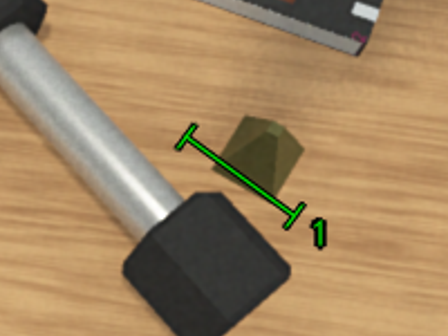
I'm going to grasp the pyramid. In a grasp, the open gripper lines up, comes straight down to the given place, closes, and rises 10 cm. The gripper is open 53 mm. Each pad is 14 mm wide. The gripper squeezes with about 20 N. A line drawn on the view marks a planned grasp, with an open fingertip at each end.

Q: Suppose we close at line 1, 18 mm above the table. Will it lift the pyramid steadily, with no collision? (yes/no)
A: no
